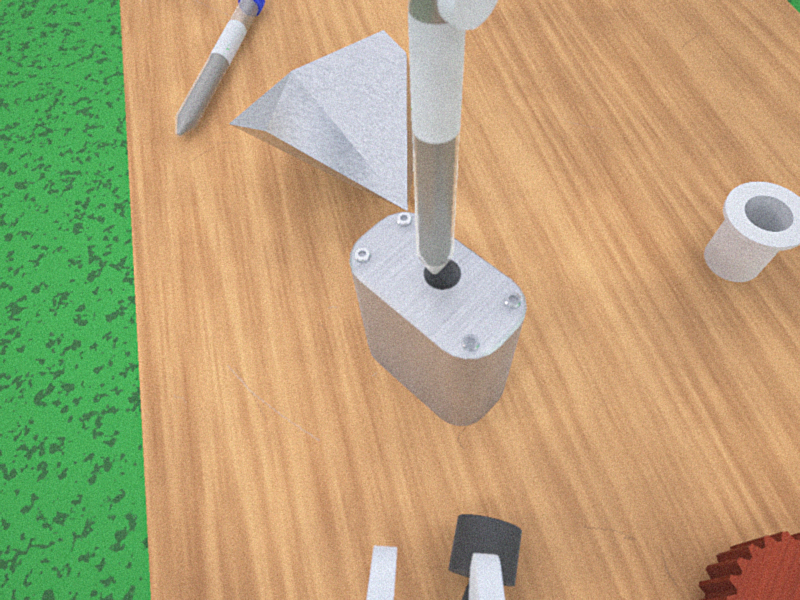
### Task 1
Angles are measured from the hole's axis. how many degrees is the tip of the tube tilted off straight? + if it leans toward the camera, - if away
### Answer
+3°
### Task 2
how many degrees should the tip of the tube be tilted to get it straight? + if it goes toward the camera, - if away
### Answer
-3°
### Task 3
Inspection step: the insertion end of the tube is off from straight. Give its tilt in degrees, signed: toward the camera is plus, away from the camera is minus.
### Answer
3°
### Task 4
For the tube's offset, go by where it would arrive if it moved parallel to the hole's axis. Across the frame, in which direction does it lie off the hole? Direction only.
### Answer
left
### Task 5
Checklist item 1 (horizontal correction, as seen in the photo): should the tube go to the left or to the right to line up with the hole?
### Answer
Right
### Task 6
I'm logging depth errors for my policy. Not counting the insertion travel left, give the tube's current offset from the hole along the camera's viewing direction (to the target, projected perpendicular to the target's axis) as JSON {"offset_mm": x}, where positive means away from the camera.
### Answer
{"offset_mm": 1}
